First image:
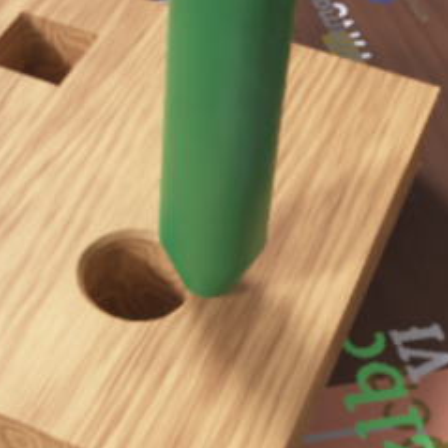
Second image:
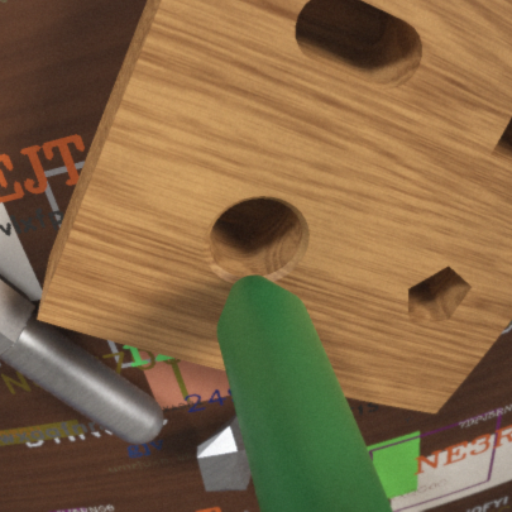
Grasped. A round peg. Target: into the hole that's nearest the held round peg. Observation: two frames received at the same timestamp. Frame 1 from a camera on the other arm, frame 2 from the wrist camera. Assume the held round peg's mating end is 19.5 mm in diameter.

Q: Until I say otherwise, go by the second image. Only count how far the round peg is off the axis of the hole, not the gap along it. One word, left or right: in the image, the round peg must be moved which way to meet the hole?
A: right
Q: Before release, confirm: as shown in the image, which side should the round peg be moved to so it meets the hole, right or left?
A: Right
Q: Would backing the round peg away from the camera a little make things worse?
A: Yes
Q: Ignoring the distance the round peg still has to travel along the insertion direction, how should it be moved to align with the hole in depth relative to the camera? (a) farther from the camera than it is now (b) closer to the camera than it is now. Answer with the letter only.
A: b
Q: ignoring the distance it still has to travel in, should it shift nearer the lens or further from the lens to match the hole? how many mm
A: nearer the lens, 12.4 mm
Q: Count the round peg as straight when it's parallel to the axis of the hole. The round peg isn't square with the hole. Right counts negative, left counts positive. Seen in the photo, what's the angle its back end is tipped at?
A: -4°
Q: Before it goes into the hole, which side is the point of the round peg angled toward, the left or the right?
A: It's angled toward the left.
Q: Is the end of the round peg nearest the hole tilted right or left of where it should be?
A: left
